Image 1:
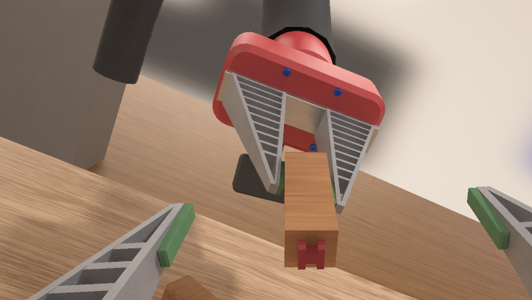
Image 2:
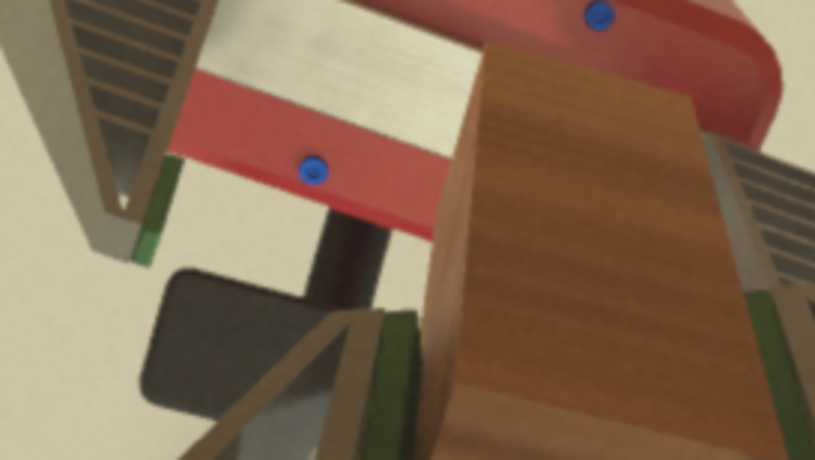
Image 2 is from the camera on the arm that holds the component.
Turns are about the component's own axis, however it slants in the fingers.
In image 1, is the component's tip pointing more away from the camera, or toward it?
toward

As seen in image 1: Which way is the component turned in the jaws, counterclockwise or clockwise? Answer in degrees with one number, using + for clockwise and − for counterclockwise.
-20
